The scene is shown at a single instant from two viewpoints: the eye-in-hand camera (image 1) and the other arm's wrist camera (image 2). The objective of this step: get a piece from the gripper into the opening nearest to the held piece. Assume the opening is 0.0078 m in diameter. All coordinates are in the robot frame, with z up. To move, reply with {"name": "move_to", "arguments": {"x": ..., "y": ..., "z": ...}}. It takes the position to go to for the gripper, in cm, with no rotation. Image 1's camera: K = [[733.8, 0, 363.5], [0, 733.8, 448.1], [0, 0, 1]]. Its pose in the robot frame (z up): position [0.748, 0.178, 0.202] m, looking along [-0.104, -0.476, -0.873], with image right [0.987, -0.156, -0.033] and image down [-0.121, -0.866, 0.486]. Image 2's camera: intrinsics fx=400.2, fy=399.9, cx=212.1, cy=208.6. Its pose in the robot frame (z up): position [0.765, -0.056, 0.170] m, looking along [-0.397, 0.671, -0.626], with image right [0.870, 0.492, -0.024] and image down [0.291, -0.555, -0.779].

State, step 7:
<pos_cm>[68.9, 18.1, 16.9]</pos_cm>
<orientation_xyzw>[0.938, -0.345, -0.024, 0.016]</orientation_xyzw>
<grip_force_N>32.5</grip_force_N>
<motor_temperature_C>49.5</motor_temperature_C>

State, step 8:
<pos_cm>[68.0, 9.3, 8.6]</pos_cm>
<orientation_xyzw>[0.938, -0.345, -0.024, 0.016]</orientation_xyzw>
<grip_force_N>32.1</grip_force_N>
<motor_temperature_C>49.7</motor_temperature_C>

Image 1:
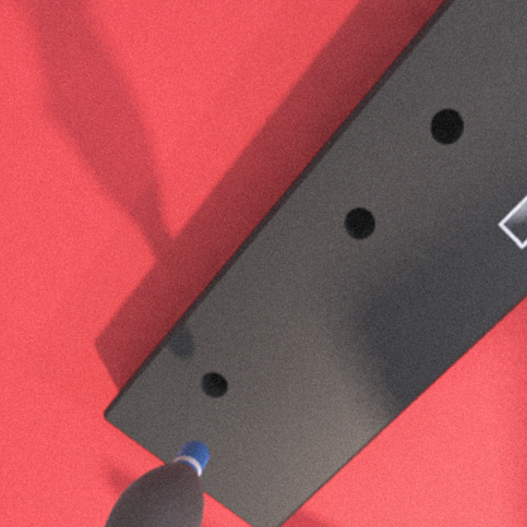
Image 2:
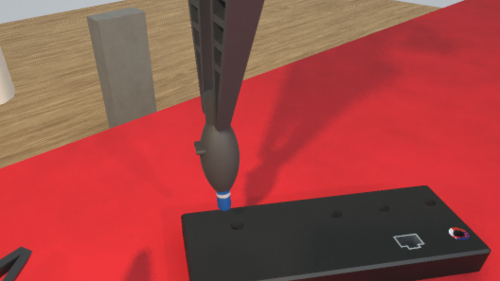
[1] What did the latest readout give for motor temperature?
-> 49.7 C
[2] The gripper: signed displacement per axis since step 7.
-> [-0.9, -8.8, -8.3]
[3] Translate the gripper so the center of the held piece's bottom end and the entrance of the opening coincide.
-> {"name": "move_to", "arguments": {"x": 68.3, "y": 10.3, "z": 6.7}}
